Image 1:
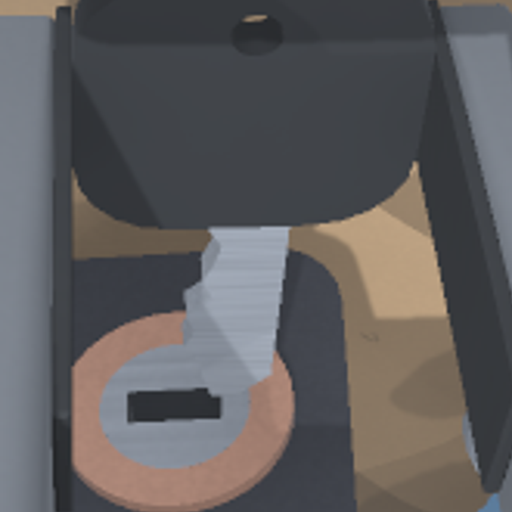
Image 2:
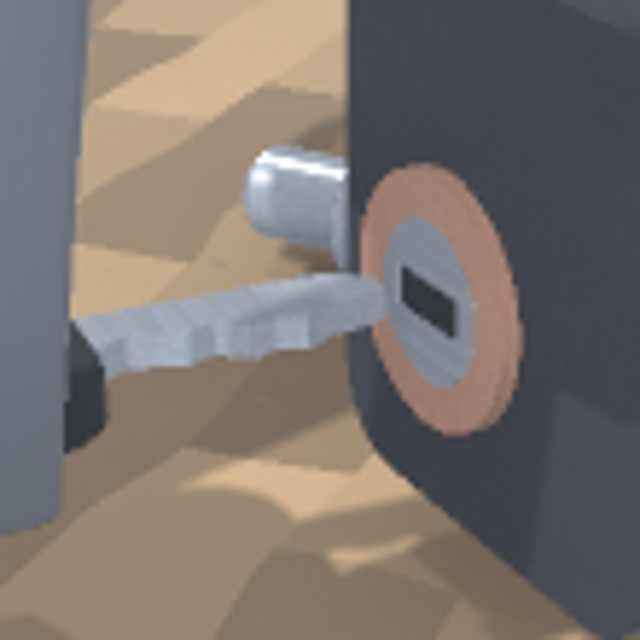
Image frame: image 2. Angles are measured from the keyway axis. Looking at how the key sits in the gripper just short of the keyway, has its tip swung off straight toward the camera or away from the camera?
Its tip has swung 7.7° toward the camera.

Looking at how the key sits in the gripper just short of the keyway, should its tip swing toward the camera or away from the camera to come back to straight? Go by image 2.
Its tip should swing 7.7° away from the camera.

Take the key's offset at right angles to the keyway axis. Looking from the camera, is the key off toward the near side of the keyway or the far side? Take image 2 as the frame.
Far side

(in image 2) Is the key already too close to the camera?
No

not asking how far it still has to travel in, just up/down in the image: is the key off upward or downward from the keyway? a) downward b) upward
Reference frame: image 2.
b

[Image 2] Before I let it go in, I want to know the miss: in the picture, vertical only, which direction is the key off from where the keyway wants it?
Up

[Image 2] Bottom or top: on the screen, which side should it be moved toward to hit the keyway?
bottom

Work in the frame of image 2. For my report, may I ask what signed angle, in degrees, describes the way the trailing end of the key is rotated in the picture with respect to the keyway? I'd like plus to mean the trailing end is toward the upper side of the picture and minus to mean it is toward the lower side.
+2.3°
